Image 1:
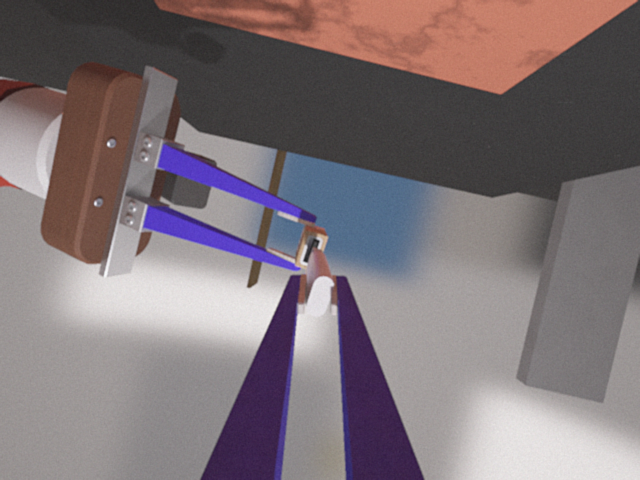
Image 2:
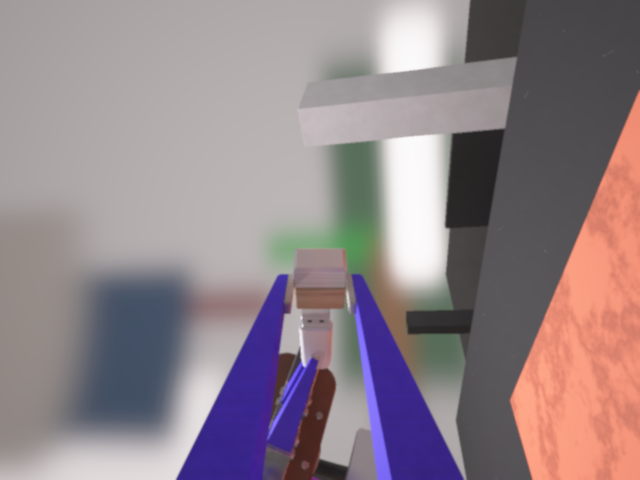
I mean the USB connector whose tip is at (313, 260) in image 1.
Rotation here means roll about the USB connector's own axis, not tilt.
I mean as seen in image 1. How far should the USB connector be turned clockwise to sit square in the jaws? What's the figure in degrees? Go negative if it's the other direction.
-16

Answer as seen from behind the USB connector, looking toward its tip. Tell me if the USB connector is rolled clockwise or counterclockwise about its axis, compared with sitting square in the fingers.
clockwise

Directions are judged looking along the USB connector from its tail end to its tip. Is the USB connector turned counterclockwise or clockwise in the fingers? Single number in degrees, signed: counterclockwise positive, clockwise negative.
-16

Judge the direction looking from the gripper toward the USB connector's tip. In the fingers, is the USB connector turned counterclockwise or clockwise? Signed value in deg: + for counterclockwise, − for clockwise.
-16
